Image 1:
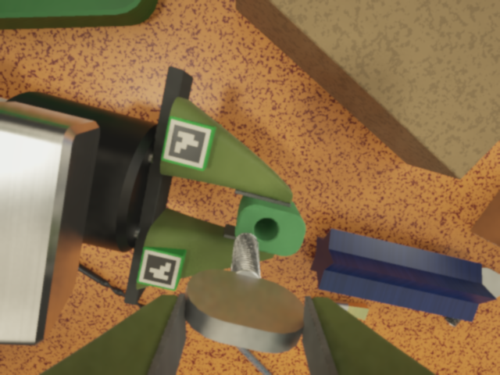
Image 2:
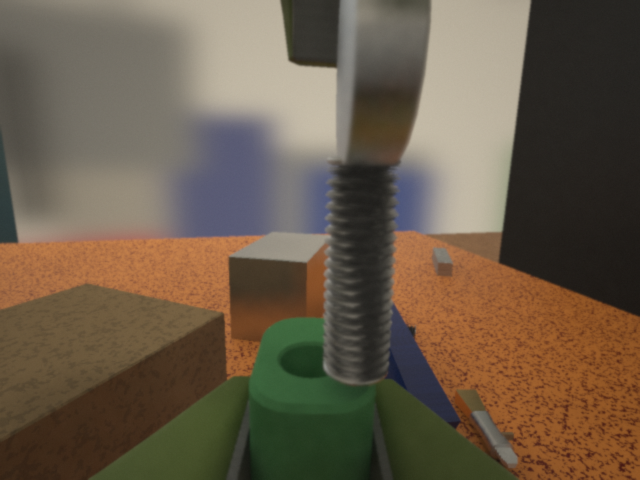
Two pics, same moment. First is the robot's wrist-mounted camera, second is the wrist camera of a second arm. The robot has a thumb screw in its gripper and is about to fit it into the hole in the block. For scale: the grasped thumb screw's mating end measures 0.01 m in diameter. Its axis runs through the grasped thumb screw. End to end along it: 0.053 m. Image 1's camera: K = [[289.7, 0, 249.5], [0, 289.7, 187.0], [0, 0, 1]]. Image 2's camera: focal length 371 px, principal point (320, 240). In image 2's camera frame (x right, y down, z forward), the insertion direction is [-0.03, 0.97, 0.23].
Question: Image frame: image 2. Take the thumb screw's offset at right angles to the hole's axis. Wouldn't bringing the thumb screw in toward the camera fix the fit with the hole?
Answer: No
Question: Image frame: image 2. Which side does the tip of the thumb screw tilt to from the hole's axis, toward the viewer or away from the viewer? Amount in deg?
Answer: 0 deg
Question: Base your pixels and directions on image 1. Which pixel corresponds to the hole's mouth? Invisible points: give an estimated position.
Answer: (266, 230)
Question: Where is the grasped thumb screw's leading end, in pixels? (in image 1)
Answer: (246, 243)
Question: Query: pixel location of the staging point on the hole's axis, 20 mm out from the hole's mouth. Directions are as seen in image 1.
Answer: (269, 251)
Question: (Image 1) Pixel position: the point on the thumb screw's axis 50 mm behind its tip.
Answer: (244, 327)
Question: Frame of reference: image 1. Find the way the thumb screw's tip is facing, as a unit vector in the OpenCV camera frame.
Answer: [0.00, -0.22, 0.97]
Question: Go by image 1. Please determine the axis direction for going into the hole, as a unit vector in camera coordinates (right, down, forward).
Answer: [0.00, -0.24, 0.97]
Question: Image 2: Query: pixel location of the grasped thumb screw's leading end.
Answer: (355, 367)
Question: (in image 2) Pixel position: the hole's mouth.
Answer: (311, 358)
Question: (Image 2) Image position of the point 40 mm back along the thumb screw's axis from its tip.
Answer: (366, 82)
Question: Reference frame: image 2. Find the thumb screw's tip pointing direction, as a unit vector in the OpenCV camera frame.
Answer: [-0.01, 0.97, 0.24]
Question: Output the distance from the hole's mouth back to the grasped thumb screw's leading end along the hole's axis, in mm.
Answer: 2.7 mm
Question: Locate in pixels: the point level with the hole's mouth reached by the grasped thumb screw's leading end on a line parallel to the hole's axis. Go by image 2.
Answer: (354, 383)
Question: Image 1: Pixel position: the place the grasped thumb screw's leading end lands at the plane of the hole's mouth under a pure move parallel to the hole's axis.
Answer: (246, 240)
